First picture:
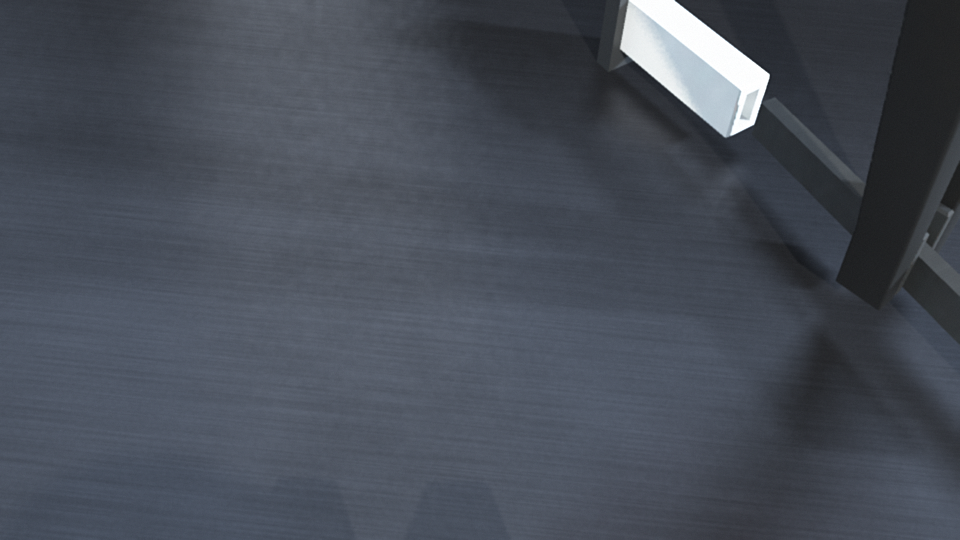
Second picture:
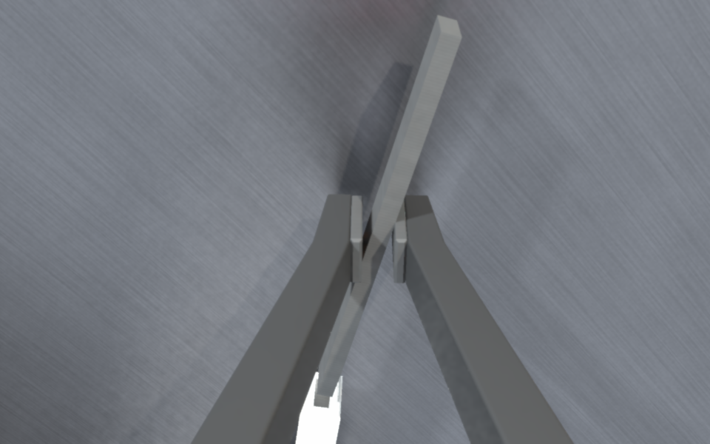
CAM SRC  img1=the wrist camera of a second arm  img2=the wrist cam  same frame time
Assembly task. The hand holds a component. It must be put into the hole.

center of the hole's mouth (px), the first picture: (748, 107)
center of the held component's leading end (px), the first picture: (763, 116)
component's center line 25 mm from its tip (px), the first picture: (841, 193)
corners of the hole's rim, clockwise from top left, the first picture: (746, 94), (760, 87), (749, 120), (736, 127)
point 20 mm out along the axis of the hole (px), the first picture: (817, 163)
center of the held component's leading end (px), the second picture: (325, 381)
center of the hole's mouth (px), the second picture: (323, 392)
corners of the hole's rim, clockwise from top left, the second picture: (315, 377), (333, 379), (331, 408), (312, 406)
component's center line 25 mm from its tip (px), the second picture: (355, 294)
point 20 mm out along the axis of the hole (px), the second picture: (335, 323)
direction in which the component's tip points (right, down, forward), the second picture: [-0.27, 0.82, 0.51]
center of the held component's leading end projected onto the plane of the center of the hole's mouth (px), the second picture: (323, 395)
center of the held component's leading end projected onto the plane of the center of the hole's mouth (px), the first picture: (749, 104)

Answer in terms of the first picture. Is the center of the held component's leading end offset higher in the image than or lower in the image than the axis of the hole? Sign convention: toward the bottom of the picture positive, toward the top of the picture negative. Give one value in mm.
-0.6

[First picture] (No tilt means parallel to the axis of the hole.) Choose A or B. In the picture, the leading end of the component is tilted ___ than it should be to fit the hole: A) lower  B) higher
B

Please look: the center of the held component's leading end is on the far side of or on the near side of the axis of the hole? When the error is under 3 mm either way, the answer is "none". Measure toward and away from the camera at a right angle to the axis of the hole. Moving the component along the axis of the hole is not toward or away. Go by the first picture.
none

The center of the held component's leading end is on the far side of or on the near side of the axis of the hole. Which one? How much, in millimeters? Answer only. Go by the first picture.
0.6 mm to the near side

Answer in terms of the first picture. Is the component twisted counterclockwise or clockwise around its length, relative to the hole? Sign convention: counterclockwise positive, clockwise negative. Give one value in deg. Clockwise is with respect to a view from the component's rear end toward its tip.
+1

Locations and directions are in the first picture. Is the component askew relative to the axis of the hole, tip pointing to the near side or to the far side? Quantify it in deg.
5 deg to the far side

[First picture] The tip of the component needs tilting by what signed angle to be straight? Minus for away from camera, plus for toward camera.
+5°
